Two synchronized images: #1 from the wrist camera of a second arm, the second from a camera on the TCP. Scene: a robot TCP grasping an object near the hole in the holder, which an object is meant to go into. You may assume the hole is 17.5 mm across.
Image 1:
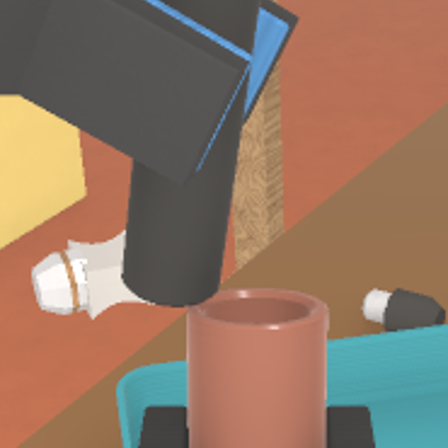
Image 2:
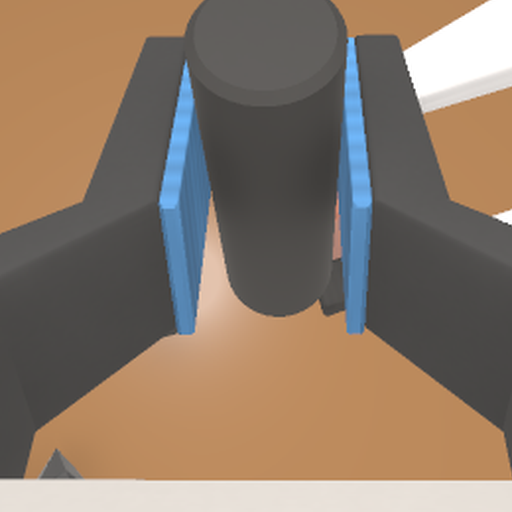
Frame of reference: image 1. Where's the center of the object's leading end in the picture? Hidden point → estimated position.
(170, 285)
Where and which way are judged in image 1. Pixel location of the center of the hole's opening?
(257, 306)
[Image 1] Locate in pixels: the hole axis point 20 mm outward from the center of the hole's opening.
(257, 183)
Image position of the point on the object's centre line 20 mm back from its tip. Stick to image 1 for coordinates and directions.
(183, 174)
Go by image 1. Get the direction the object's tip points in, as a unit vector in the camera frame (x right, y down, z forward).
[-0.14, 0.85, 0.50]
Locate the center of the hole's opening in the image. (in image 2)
(285, 173)
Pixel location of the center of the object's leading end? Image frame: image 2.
(279, 266)
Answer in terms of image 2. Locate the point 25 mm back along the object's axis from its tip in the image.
(274, 191)
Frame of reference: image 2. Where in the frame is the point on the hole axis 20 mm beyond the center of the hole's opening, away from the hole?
(256, 135)
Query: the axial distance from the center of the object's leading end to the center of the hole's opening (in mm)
2.1
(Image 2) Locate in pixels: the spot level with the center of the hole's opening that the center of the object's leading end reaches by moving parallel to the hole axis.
(282, 268)
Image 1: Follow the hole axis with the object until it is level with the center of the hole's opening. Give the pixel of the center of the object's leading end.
(170, 297)
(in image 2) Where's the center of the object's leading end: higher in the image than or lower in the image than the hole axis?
Lower
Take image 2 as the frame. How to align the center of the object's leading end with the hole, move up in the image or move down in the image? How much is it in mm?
15.3 mm up
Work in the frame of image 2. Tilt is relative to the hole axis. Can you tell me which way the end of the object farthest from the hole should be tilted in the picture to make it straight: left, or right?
Left
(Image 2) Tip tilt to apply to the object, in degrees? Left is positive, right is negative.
-11°
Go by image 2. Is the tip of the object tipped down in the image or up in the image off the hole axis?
Down
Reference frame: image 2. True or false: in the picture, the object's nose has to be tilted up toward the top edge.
True
